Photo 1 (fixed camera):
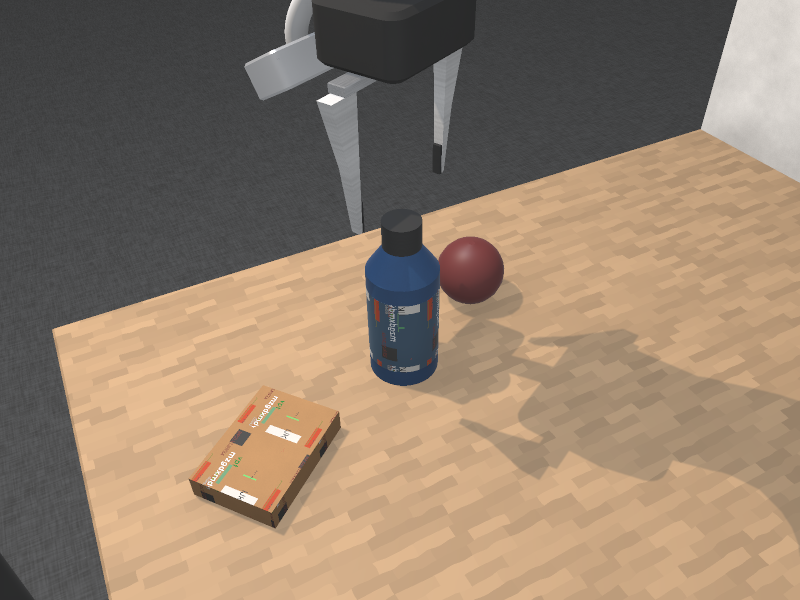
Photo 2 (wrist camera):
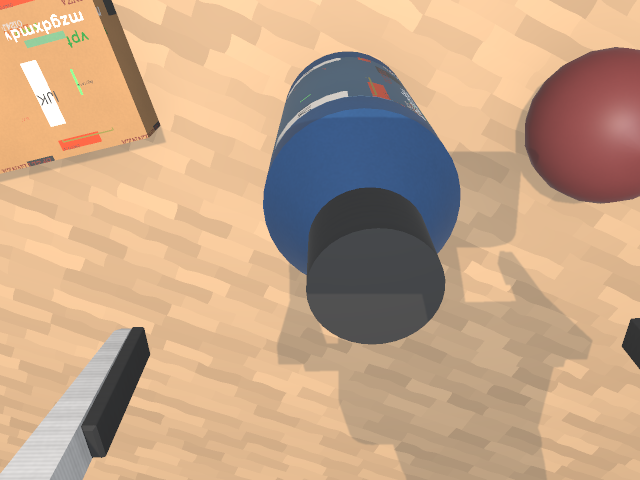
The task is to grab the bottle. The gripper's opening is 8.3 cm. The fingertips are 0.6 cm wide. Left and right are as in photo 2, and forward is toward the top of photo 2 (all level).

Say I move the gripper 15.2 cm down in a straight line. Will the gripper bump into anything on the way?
Yes
